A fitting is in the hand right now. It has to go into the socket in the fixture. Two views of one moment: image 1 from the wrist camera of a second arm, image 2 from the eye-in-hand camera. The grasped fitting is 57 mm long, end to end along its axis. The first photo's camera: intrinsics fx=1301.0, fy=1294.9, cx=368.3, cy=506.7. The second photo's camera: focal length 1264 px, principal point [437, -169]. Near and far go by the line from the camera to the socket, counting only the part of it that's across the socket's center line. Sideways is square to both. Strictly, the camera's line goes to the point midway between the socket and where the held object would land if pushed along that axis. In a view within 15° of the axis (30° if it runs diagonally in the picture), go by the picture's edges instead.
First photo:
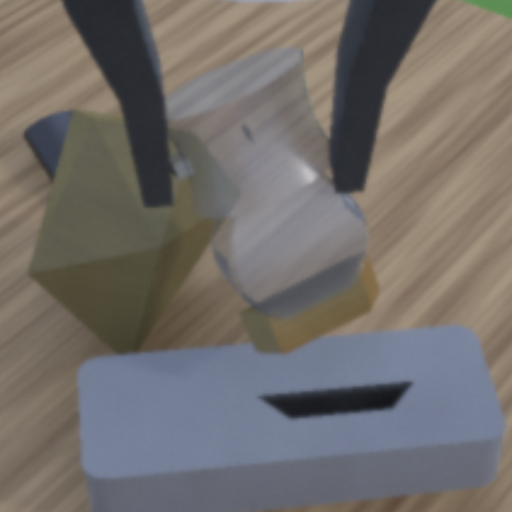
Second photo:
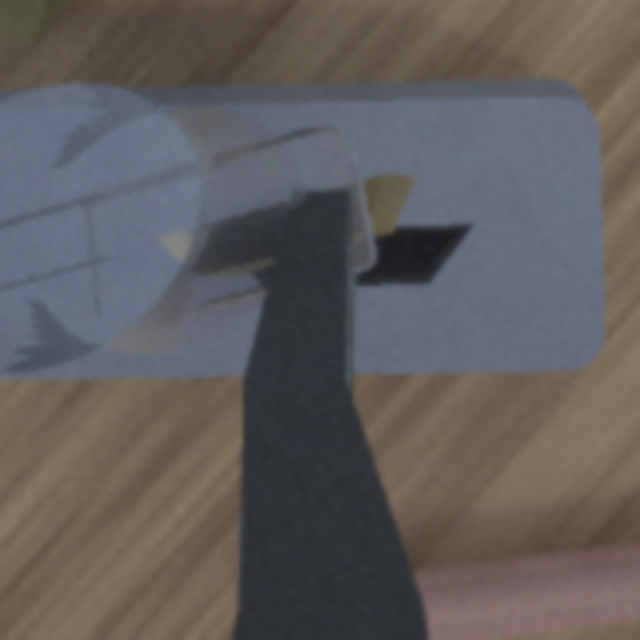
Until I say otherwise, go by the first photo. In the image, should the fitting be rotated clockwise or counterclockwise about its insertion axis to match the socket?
clockwise
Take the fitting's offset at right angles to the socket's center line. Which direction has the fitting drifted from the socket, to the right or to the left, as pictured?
It has drifted to the left.
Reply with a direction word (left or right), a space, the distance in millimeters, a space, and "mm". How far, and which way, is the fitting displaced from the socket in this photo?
left 3.6 mm
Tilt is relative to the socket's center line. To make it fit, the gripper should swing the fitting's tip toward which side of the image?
Left
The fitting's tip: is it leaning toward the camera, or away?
toward
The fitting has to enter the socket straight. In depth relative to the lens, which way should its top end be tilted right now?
Toward the lens
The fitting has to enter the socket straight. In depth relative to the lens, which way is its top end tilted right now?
Away from the lens
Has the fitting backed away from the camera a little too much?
Yes
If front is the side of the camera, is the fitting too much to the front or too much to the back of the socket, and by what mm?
Too much to the back, 7.0 mm.
